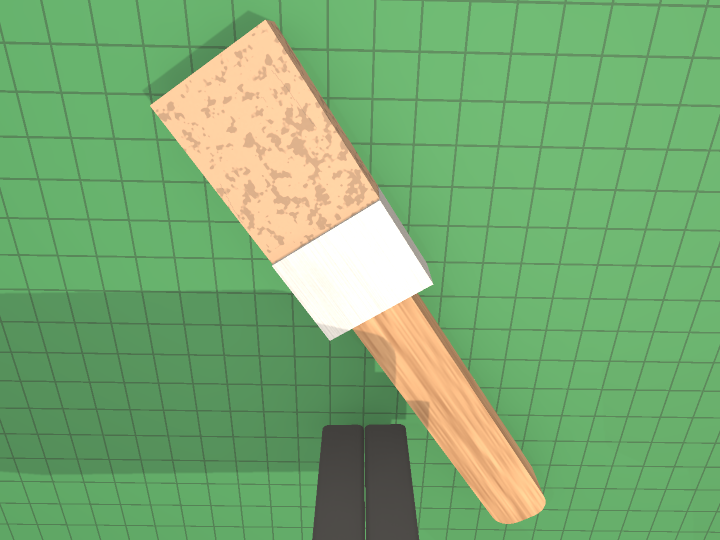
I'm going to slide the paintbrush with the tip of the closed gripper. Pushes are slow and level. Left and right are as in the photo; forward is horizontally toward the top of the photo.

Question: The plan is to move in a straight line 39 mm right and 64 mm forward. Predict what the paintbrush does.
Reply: It slides, and turns counterclockwise by about 45° (seen from above).
